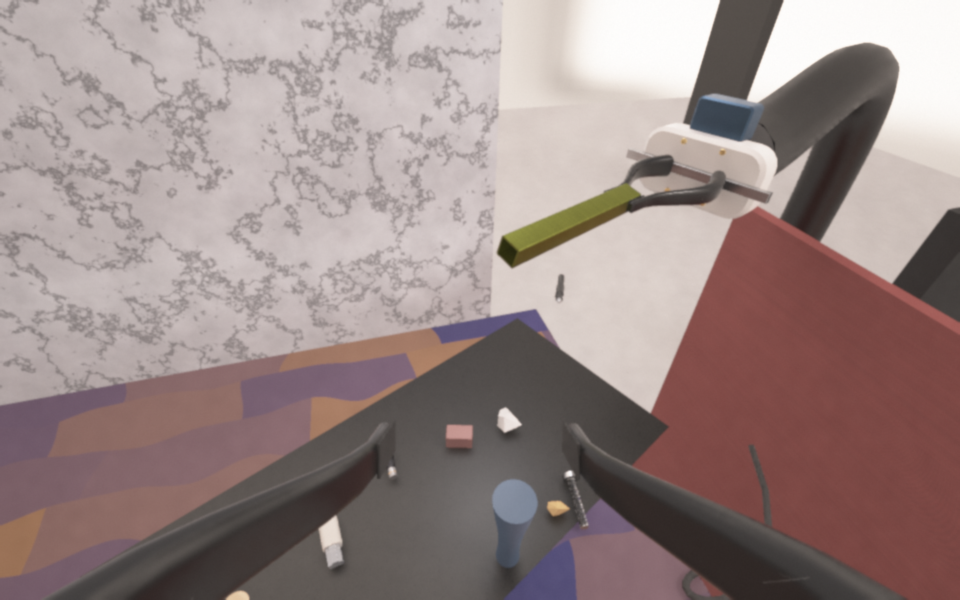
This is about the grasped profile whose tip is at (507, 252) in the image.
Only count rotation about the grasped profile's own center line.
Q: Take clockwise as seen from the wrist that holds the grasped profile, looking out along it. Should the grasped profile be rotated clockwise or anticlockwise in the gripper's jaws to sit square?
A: clockwise
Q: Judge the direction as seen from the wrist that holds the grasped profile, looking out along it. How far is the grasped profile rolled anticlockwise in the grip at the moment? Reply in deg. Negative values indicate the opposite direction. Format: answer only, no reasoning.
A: 15
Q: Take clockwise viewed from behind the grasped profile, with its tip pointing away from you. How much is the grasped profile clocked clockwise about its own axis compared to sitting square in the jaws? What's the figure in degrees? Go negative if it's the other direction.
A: -15
